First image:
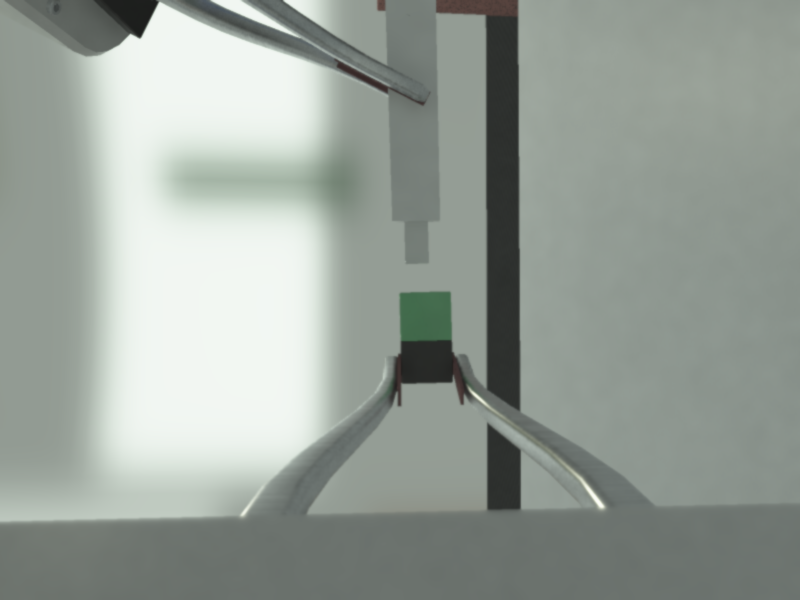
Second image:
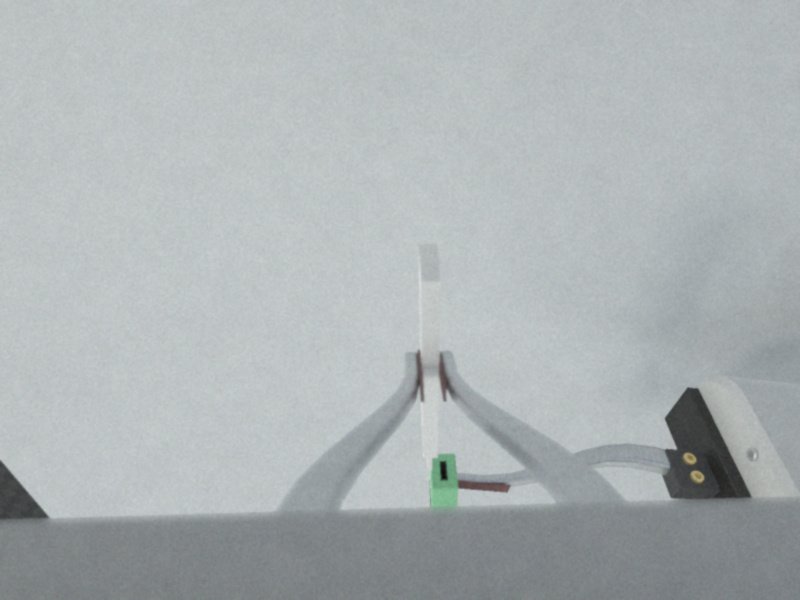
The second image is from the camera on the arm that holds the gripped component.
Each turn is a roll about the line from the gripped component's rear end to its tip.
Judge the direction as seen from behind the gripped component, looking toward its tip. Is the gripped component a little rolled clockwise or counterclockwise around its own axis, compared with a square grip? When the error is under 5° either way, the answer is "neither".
neither
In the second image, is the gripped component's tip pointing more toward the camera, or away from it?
away
